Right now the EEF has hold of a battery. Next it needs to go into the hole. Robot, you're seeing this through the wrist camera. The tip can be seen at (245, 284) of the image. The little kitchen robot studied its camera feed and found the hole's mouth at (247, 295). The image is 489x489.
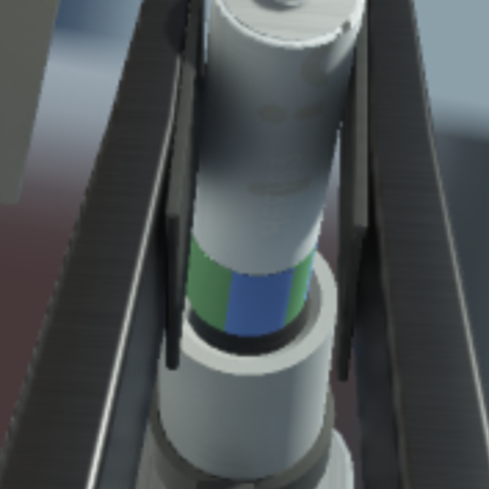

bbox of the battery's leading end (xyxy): [184, 234, 306, 337]
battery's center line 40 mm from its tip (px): (278, 58)
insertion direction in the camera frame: [-0.01, 0.66, 0.75]
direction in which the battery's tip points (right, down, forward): [-0.06, 0.66, 0.75]
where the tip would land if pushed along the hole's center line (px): (243, 338)
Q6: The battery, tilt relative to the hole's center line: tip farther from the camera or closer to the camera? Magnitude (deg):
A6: 0°
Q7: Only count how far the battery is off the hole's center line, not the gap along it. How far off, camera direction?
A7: 6 mm too close to the camera.
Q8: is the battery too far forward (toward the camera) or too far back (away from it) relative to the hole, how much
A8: too far forward, 6 mm
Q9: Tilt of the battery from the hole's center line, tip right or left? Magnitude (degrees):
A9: left, 3°
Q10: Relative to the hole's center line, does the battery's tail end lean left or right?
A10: right
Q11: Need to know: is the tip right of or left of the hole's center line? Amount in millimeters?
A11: 0 mm
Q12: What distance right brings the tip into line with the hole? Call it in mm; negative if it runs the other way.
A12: 0
